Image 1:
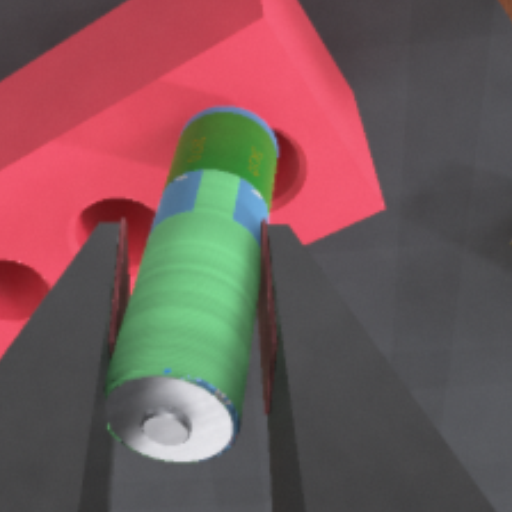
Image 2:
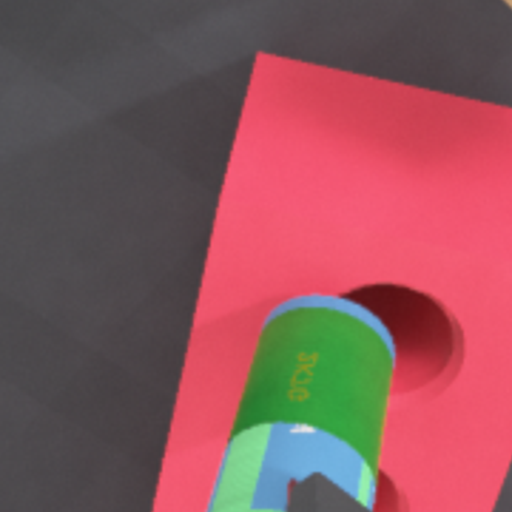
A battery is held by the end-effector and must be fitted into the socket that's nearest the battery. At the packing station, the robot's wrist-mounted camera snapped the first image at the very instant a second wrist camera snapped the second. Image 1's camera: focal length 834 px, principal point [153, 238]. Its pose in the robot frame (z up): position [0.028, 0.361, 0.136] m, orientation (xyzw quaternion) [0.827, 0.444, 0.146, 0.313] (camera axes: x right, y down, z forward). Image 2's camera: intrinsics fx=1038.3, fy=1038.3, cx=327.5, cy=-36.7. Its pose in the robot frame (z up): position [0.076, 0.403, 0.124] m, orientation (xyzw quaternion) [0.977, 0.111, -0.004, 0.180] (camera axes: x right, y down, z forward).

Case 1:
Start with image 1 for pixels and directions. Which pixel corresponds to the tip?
[228, 147]

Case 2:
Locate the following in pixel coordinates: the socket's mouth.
[250, 172]

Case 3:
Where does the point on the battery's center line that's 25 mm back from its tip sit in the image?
[203, 258]

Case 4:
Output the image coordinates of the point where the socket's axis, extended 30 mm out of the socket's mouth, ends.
[262, 316]

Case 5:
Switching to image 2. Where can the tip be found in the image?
[327, 344]

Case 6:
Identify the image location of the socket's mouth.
[385, 348]

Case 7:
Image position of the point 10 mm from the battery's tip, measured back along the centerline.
[310, 422]

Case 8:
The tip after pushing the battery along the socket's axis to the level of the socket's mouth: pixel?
[328, 337]

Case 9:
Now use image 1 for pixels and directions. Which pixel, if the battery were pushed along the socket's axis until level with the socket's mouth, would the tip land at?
[227, 143]

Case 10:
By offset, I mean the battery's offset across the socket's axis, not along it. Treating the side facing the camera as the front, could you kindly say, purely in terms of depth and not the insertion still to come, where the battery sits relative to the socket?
In front of it

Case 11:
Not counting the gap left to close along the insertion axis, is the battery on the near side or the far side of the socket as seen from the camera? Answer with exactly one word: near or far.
near

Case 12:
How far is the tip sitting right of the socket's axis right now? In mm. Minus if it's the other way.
-3.0

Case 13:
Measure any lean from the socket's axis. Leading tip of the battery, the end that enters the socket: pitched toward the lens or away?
Away

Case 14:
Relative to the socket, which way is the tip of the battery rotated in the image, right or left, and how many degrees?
Right, 8 degrees

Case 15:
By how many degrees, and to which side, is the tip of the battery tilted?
8° to the right

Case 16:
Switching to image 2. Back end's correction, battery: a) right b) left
a

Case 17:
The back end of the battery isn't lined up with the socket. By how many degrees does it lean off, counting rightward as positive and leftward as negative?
-7°
